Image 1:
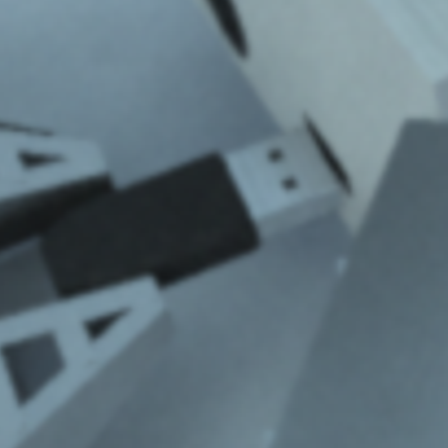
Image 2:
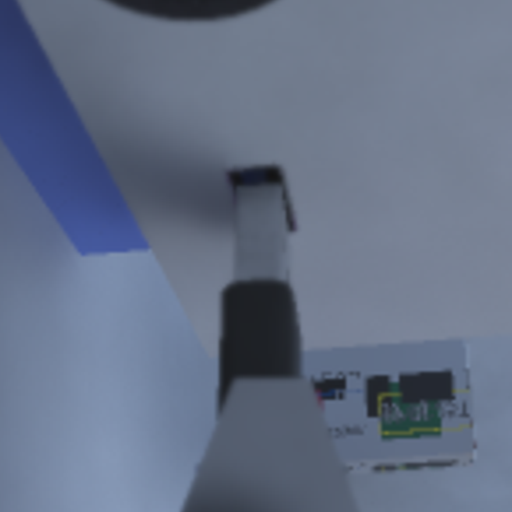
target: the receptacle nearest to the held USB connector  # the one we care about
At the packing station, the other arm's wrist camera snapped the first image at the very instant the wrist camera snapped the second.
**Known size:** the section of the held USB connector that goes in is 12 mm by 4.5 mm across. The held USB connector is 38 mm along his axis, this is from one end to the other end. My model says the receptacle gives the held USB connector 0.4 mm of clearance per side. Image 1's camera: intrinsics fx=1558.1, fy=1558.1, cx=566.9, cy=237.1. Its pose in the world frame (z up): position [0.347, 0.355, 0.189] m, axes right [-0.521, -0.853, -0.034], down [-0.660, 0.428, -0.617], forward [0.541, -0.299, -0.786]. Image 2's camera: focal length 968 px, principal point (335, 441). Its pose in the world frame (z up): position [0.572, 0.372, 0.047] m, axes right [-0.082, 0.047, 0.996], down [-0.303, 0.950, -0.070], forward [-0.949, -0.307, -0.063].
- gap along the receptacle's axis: 1.0 mm
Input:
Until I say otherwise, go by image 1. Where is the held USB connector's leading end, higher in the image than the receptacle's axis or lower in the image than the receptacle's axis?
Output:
lower
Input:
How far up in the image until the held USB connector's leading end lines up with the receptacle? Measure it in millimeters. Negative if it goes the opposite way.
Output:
1.1
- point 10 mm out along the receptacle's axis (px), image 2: (265, 287)
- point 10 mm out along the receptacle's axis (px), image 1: (259, 185)
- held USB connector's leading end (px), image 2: (265, 218)
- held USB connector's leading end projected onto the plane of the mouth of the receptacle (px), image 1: (332, 161)
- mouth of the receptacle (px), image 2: (262, 202)
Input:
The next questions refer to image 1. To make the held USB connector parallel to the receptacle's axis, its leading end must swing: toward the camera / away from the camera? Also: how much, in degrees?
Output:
away, 4°
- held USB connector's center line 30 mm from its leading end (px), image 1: (108, 251)
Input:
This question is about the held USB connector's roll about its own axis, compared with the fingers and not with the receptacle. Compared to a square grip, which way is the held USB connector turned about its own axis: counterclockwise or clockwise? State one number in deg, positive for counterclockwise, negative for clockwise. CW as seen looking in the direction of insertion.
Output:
6
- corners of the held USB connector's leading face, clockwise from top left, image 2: (236, 183), (280, 182), (291, 249), (251, 250)
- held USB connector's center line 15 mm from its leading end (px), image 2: (263, 341)
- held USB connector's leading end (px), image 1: (325, 164)
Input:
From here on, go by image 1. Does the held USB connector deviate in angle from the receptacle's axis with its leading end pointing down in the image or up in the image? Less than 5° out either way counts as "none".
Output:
none
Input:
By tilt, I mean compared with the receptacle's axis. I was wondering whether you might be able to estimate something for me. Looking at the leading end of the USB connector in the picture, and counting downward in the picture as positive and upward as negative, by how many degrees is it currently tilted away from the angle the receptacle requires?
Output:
+3°
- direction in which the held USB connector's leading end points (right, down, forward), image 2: [-0.02, -0.92, 0.39]
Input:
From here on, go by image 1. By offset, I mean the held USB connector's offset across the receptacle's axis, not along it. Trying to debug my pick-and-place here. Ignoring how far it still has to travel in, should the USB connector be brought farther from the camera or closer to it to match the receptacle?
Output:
Farther
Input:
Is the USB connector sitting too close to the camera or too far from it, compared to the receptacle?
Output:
Too close
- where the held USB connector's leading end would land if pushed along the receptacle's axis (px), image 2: (265, 209)
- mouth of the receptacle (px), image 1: (328, 154)
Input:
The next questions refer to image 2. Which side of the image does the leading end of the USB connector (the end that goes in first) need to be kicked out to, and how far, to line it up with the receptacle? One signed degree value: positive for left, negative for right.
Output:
2°
